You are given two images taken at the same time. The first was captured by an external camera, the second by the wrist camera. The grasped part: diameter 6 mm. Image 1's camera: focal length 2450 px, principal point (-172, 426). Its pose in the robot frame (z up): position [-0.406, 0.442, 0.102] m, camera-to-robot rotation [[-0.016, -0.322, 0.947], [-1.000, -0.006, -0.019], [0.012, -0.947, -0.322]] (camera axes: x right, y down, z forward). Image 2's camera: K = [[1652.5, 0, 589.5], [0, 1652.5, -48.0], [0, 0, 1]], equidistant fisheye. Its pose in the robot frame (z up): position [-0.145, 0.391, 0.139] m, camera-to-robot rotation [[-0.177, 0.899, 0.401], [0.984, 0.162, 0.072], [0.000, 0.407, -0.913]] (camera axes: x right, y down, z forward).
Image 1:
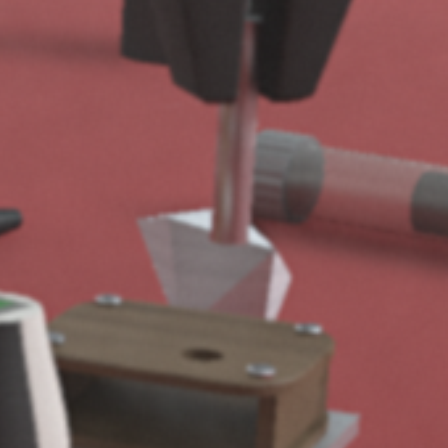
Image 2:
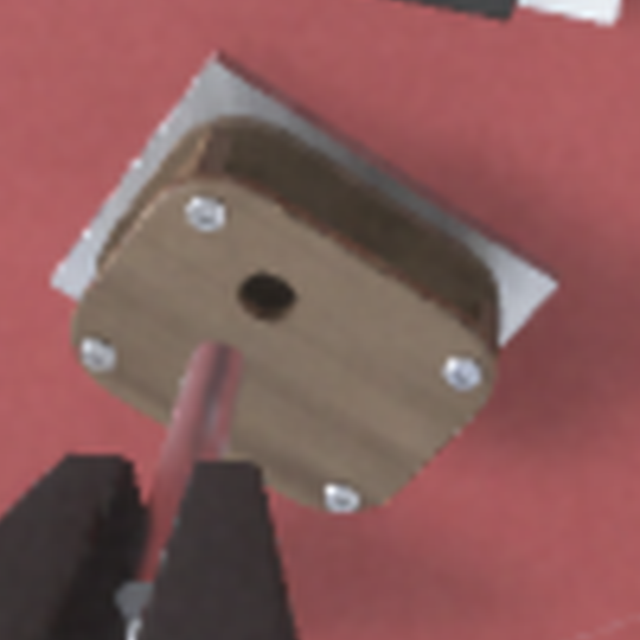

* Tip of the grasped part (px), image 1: (229, 240)
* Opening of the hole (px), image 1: (202, 354)
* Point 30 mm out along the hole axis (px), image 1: (213, 171)
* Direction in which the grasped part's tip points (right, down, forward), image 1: [-0.01, 0.95, 0.32]
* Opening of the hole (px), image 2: (266, 297)
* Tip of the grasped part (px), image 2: (219, 364)
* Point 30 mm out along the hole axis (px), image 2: (219, 470)
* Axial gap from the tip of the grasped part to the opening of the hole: 2.0 cm
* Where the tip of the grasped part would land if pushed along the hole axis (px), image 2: (253, 253)
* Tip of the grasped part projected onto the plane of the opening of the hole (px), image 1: (220, 366)
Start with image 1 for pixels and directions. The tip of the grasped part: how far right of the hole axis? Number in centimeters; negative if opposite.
0.3
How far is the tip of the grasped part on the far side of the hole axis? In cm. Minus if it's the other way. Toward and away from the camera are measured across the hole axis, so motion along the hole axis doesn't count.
-0.5
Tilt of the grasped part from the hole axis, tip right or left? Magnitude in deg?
0°
